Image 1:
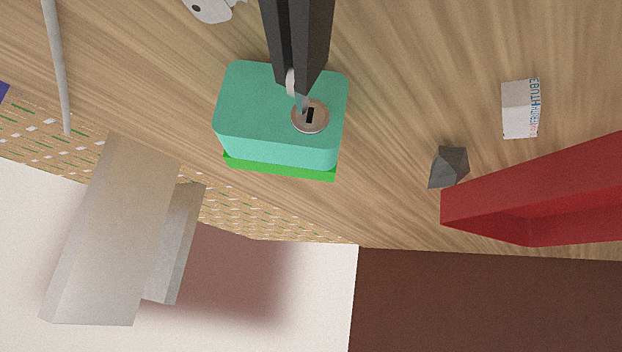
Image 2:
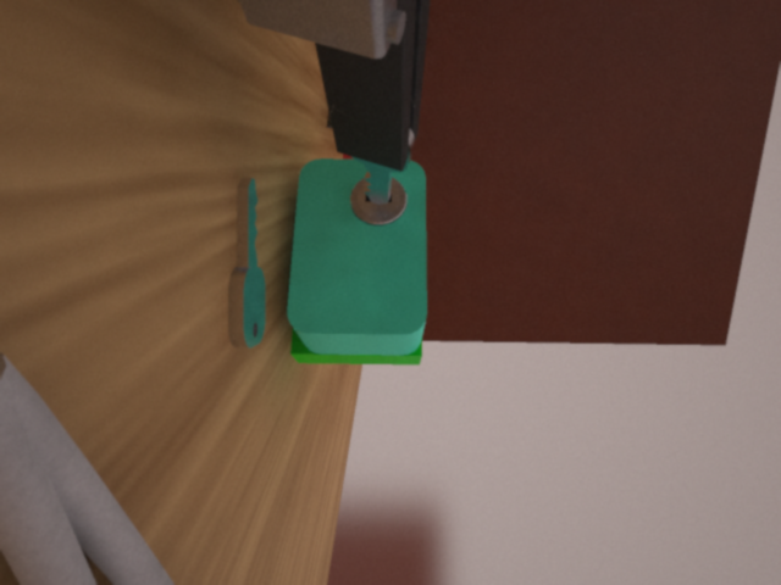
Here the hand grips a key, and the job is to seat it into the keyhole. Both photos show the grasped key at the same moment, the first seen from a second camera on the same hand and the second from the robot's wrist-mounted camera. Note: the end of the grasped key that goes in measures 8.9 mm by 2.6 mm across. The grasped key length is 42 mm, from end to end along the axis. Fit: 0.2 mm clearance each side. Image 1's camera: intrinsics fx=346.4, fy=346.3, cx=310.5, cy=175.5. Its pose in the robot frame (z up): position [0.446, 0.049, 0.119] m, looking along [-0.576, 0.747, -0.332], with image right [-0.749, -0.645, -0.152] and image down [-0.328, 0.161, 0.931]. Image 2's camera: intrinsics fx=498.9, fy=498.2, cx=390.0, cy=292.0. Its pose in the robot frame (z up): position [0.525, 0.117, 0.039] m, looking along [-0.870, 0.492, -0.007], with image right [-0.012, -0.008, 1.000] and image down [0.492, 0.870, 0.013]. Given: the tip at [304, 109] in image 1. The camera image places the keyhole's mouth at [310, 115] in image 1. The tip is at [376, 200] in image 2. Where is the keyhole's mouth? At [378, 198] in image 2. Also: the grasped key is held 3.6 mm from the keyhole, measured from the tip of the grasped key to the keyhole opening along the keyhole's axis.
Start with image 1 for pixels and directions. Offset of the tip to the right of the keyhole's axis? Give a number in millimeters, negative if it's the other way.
-3
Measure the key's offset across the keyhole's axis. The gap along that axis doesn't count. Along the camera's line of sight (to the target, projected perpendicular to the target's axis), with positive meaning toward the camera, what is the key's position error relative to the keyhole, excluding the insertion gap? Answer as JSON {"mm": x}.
{"mm": -1}
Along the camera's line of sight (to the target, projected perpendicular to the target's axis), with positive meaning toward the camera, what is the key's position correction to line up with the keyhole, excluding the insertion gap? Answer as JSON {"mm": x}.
{"mm": 1}
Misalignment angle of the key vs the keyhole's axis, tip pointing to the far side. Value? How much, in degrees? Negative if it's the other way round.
2
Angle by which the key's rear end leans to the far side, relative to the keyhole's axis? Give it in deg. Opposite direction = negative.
-2
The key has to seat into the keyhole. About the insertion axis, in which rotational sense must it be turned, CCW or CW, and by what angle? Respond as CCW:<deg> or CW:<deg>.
CCW:19
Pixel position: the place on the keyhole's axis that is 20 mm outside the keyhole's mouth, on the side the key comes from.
[309, 92]
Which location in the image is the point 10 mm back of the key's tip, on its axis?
[303, 99]
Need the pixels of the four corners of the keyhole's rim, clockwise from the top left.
[308, 106], [314, 107], [311, 123], [305, 122]
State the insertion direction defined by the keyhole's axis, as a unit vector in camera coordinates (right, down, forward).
[0.00, 0.34, 0.94]
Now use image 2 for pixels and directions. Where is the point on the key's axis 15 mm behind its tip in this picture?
[376, 176]
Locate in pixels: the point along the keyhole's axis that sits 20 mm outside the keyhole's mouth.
[376, 165]
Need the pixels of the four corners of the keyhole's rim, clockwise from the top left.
[365, 194], [391, 194], [391, 202], [365, 201]
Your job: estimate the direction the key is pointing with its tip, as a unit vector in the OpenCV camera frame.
[-0.04, 0.33, 0.94]
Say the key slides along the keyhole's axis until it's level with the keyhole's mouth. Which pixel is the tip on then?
[376, 205]
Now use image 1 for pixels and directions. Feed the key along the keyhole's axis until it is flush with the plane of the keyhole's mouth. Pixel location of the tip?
[304, 113]
